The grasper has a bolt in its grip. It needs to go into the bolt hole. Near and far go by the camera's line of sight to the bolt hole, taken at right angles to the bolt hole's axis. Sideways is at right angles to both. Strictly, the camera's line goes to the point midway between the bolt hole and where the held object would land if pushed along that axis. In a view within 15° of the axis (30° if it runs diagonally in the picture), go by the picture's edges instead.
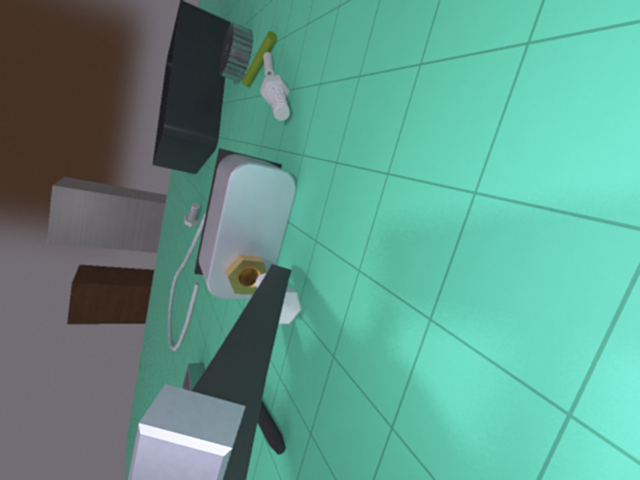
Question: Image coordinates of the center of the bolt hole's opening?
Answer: (249, 277)
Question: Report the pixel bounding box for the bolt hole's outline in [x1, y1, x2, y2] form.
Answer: [239, 268, 259, 287]
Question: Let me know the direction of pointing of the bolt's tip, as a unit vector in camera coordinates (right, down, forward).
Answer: [-0.43, -0.28, 0.86]
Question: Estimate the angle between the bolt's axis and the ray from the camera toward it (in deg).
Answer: 29
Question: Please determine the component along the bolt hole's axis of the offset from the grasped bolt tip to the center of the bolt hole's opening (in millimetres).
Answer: 10.1
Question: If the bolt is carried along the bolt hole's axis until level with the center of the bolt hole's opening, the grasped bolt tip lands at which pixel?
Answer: (259, 273)
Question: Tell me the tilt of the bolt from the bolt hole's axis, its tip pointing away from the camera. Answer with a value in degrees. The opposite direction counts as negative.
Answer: 4
